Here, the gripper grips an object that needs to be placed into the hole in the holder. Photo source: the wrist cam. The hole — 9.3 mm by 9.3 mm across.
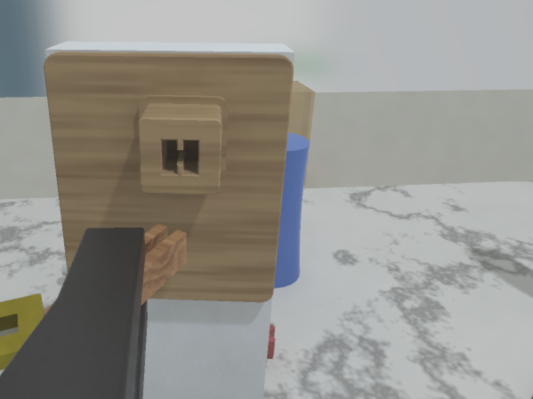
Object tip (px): (173, 242)
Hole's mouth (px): (179, 157)
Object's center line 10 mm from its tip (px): (148, 262)
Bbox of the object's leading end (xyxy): [159, 224, 187, 260]
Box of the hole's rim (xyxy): [161, 140, 198, 174]
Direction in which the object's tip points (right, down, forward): [0.52, -0.32, 0.79]
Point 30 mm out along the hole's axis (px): (169, 214)

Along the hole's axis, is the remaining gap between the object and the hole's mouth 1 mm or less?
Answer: No
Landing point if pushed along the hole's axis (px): (176, 218)

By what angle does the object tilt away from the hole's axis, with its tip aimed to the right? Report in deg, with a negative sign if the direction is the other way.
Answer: 28

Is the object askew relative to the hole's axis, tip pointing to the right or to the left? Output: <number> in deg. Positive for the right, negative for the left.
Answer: 28

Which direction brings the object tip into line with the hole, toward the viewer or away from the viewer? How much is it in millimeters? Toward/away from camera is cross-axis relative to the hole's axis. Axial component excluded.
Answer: 17.5 mm toward

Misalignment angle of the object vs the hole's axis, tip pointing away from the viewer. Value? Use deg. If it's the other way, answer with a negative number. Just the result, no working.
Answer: -5

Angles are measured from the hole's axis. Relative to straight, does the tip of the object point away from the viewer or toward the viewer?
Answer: toward
